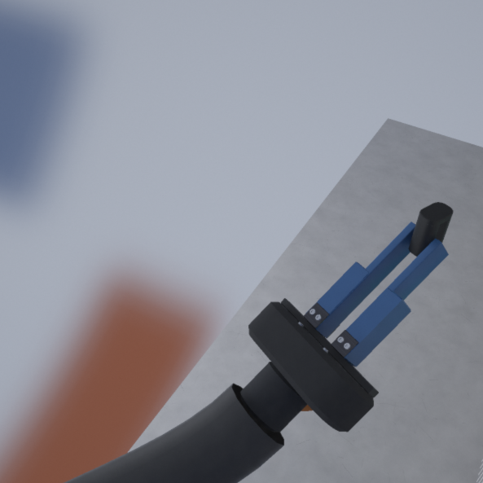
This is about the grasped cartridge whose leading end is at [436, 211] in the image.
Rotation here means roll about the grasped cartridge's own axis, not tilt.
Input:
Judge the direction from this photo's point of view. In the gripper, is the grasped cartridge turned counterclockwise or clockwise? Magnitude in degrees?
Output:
Counterclockwise, 7°
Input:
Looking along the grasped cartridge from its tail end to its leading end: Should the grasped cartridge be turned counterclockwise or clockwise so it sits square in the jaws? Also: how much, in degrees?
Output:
Counterclockwise, 7°
